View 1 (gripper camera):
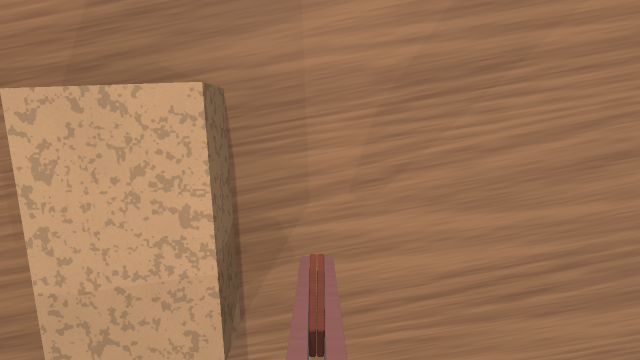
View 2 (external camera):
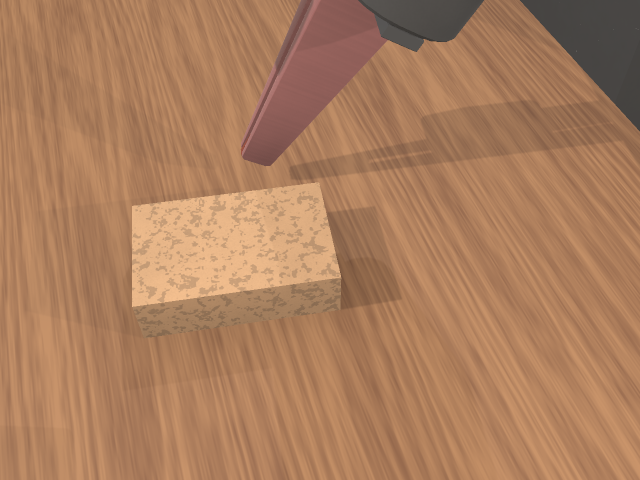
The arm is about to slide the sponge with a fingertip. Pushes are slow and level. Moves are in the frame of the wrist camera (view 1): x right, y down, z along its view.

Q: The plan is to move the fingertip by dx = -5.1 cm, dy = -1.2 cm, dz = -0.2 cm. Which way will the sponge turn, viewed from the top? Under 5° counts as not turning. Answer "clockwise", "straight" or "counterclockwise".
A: straight
